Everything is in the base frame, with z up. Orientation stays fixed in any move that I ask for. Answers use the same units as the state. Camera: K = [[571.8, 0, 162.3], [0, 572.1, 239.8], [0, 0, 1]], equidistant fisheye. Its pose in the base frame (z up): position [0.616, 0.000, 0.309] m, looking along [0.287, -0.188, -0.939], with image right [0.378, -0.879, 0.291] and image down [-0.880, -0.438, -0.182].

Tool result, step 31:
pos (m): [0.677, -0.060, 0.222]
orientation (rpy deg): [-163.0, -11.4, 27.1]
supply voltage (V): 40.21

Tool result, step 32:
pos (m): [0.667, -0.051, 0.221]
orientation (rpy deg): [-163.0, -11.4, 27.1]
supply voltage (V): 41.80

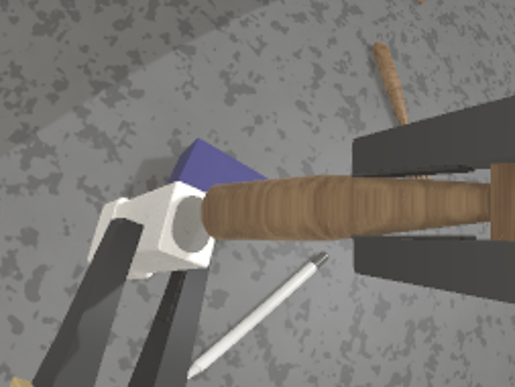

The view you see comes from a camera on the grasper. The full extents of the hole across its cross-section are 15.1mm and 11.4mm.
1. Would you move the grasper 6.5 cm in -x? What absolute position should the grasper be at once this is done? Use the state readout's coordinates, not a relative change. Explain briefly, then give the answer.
Now at [0.667, -0.051, 0.221]
Move by [-0.065, 0.000, 0.000]
x: 0.667 - 0.065 = 0.602
y: -0.051 + 0.000 = -0.051
z: 0.221 + 0.000 = 0.221
So: [0.602, -0.051, 0.221]

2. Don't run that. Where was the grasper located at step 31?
[0.677, -0.060, 0.222]

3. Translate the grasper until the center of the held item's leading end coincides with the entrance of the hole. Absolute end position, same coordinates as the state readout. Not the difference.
[0.663, -0.049, 0.218]
